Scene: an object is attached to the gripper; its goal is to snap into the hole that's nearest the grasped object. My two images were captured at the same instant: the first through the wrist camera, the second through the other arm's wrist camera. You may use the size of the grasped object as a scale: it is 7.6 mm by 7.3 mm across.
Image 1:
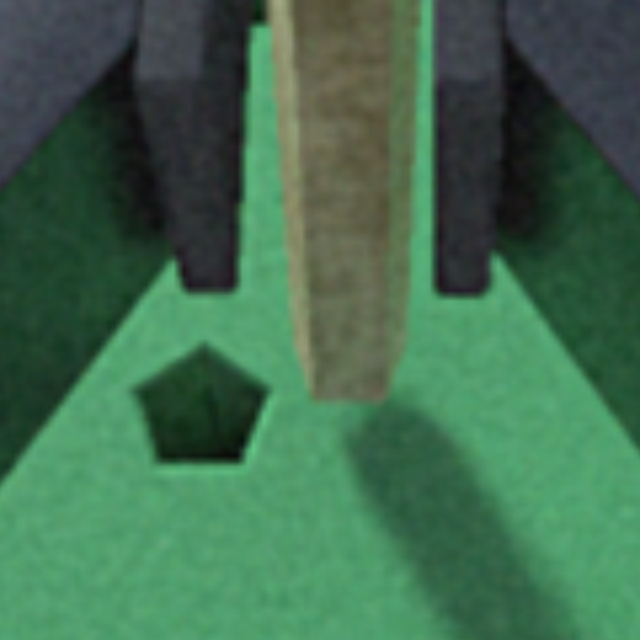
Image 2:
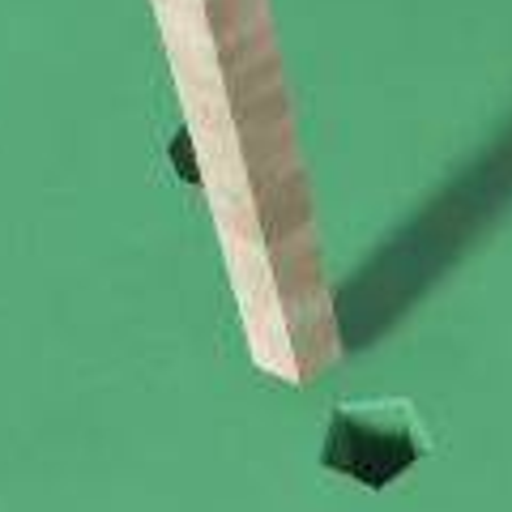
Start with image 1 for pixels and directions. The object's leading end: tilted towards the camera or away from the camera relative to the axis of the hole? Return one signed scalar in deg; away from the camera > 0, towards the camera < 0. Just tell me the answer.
1.2

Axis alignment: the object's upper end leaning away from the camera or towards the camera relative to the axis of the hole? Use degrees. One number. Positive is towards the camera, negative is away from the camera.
1.2

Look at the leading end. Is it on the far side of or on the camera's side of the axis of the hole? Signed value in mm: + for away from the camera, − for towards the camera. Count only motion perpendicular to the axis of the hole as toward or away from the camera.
1

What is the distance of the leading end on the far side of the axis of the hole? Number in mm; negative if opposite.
1

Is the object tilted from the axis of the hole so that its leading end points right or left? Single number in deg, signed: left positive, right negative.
1.1
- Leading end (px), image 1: (350, 357)
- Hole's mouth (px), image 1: (202, 412)
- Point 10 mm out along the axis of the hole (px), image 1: (188, 350)
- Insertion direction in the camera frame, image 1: [0.00, 0.61, 0.79]
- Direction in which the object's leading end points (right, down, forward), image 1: [-0.02, 0.60, 0.80]
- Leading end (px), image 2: (299, 349)
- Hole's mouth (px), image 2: (374, 440)
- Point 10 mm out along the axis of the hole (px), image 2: (358, 367)
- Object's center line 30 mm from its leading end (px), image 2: (231, 75)
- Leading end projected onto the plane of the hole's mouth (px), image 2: (304, 369)
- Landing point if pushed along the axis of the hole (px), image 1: (351, 374)

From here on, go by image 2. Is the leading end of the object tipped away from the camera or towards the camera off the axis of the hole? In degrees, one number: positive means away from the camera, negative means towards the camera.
-1.5

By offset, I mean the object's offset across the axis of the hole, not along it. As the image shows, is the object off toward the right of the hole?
No

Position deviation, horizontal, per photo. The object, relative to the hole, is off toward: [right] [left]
Left
